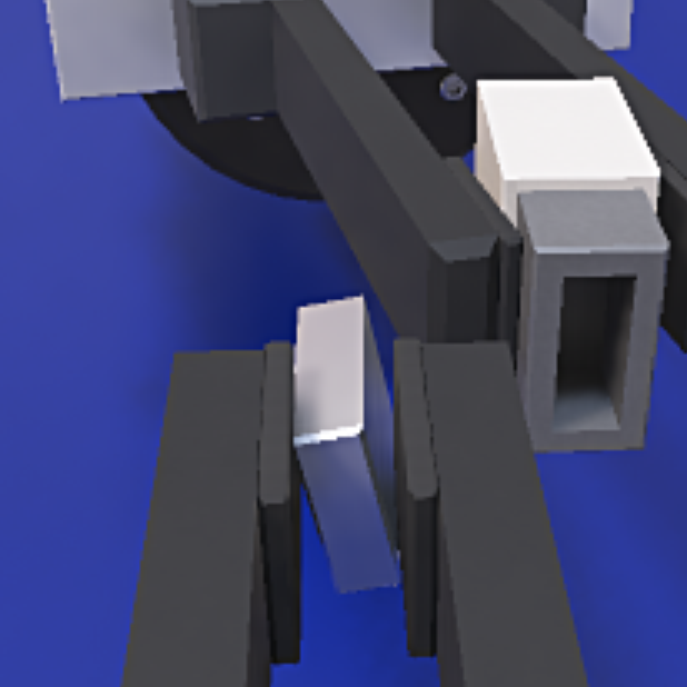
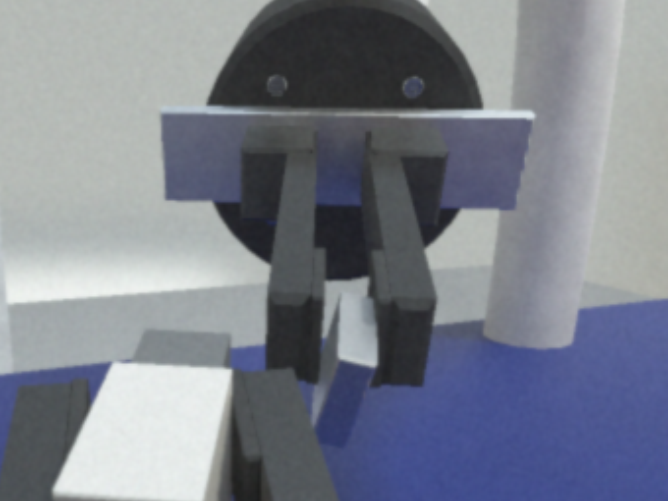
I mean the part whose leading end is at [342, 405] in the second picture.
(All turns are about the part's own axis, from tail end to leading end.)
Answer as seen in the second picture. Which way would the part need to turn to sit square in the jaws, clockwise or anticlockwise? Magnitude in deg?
11° anticlockwise

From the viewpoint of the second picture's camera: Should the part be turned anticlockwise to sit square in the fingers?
Yes

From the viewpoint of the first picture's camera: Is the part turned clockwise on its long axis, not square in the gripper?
No

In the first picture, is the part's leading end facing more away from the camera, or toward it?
Away
